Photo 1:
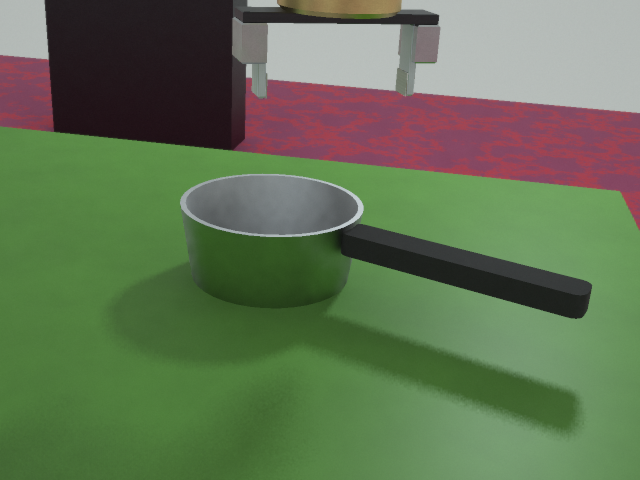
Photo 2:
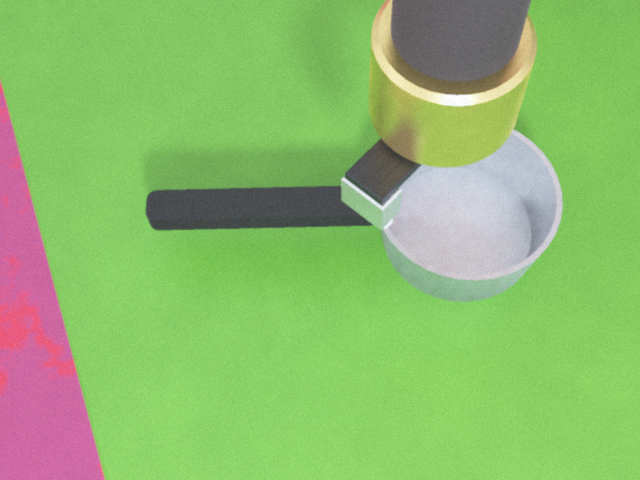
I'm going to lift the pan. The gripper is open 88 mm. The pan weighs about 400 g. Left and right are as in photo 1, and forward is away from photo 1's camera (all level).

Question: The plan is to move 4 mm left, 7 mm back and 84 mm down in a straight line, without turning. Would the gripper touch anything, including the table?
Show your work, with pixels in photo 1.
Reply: Path of the gripper's tip: [333, 94] to [319, 225]
Height above the table: 121 mm to 37 mm
Nothing is in the way.
Answer: No.
